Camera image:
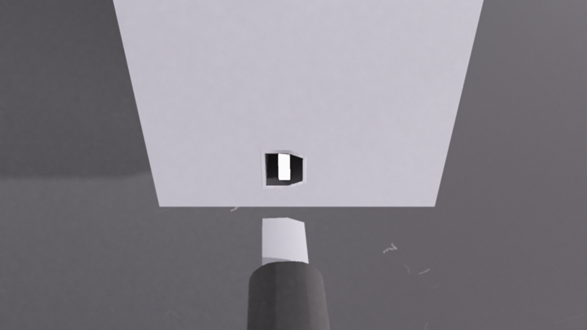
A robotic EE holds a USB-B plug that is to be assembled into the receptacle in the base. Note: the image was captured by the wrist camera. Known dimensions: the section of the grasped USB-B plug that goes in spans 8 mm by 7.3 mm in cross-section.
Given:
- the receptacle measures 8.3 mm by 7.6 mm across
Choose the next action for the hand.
Swing the USB-B plug's tail end 2.7 degrees left and 5.1 degrees farther from the camera, pivoting on its tip. Move the USB-B plug 3.2 mm closer to the camera. Then push it straight in.
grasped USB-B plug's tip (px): [283, 234]
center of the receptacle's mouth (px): [284, 169]
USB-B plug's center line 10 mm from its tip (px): [285, 274]
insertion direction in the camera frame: [0.00, -0.60, 0.80]
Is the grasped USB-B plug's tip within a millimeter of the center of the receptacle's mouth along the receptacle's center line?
no
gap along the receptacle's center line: 15.0 mm
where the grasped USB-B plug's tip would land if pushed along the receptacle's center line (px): [284, 182]
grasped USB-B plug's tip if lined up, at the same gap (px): [282, 221]
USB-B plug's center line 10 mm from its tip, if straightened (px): [282, 278]
